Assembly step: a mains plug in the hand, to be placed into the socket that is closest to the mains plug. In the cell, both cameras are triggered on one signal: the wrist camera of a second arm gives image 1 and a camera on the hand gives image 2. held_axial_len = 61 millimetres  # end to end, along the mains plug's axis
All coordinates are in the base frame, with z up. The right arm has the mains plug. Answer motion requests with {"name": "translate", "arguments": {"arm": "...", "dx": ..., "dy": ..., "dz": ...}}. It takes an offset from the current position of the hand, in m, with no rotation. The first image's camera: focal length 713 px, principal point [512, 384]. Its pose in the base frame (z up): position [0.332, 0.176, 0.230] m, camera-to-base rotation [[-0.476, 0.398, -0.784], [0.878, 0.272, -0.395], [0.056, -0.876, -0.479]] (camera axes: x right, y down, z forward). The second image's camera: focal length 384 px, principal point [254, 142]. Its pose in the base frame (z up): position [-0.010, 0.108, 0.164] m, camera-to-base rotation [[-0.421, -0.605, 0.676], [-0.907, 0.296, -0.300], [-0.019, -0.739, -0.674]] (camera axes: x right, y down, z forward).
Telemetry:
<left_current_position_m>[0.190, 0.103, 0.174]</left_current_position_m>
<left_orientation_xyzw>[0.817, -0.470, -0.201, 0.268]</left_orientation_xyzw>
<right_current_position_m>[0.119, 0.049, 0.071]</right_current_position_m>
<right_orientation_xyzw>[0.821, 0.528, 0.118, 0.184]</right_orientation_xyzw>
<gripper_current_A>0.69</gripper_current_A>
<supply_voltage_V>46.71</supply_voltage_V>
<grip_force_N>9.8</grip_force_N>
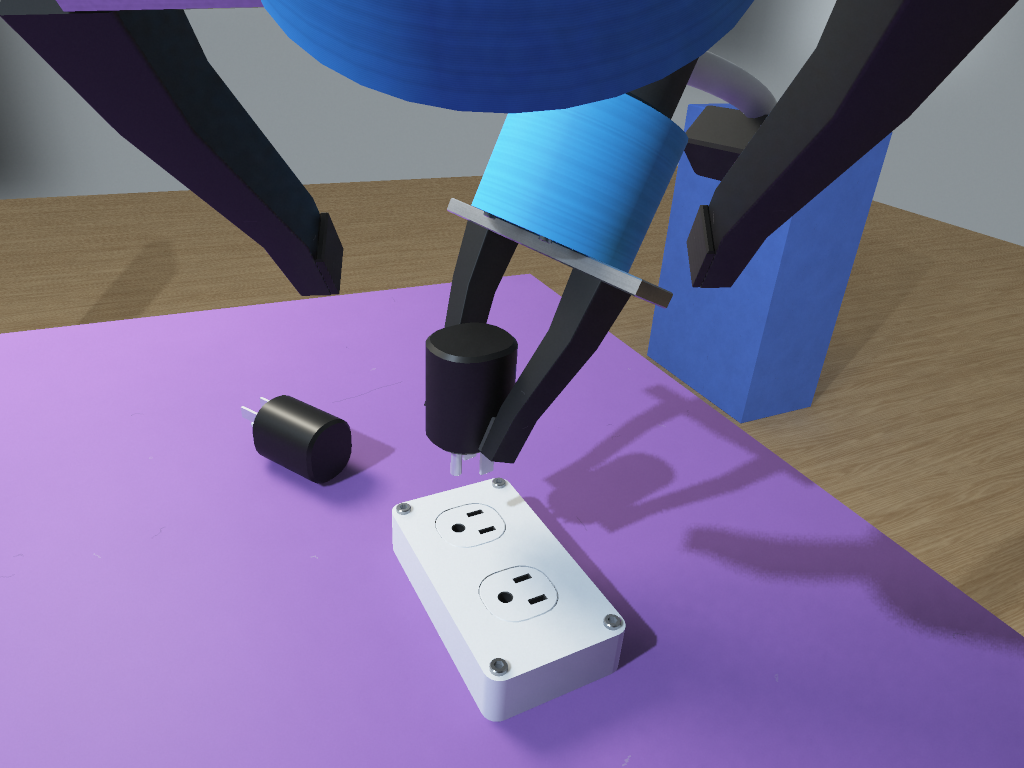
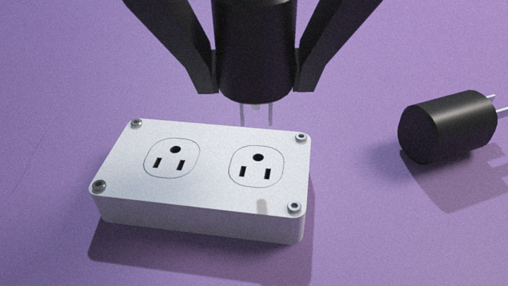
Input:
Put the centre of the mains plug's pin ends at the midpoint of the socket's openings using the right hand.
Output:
{"name": "translate", "arguments": {"arm": "right", "dx": -0.002, "dy": 0.001, "dz": -0.031}}

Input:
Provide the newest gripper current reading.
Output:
0.69 A

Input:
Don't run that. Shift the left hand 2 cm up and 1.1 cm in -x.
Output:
{"name": "translate", "arguments": {"arm": "left", "dx": -0.011, "dy": 0.000, "dz": 0.020}}
